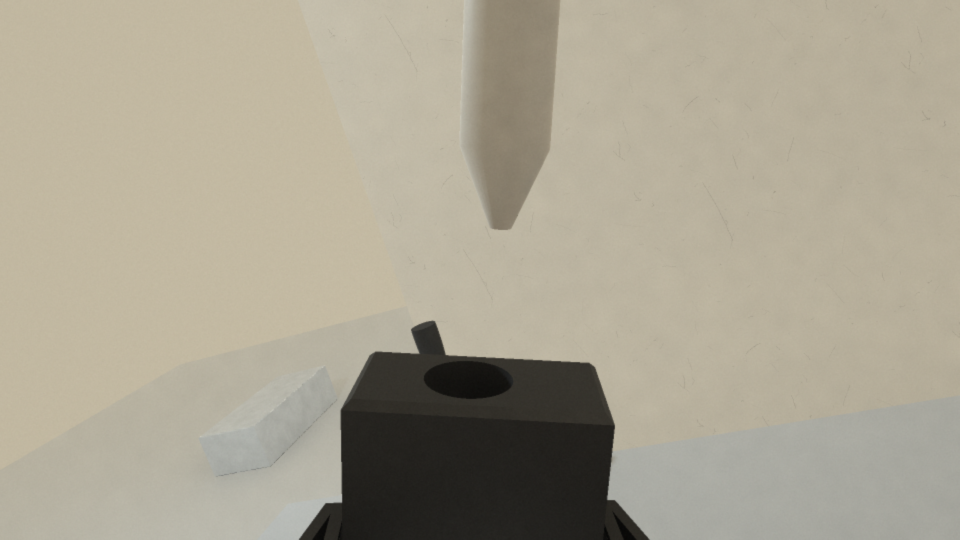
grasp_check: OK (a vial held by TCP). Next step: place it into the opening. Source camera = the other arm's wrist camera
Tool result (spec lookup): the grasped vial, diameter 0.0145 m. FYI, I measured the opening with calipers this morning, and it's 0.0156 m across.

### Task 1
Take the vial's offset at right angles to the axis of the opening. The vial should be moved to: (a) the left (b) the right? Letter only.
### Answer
a
